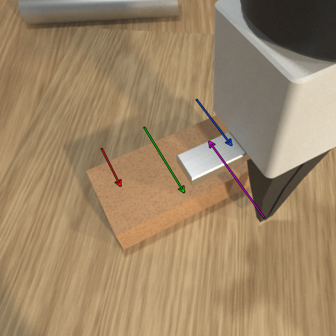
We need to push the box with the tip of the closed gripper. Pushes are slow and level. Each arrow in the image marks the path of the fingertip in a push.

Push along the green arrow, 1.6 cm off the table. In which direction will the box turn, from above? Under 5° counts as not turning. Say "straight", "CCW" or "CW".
straight
